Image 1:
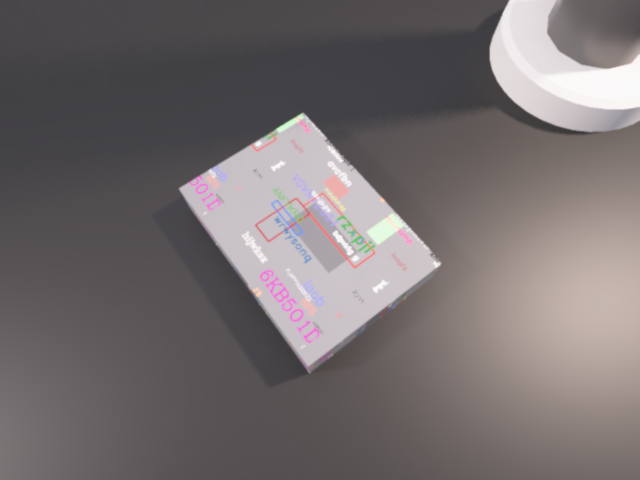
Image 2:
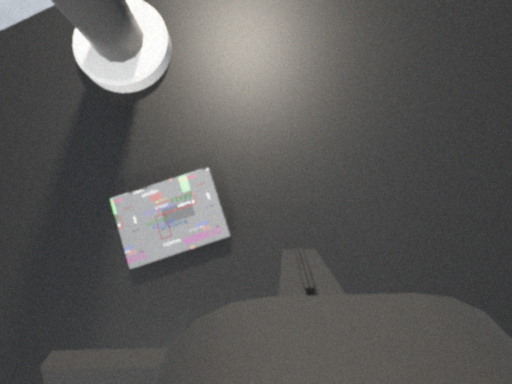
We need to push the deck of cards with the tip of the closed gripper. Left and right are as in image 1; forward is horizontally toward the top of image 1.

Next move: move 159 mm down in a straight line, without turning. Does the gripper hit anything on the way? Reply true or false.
false
